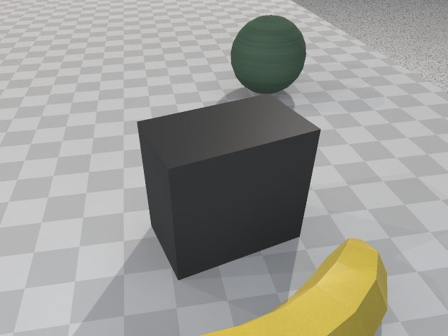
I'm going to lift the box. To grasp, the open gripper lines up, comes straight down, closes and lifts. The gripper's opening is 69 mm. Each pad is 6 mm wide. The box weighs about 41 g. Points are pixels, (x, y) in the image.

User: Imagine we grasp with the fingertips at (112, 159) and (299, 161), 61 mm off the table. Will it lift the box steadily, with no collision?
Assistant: No
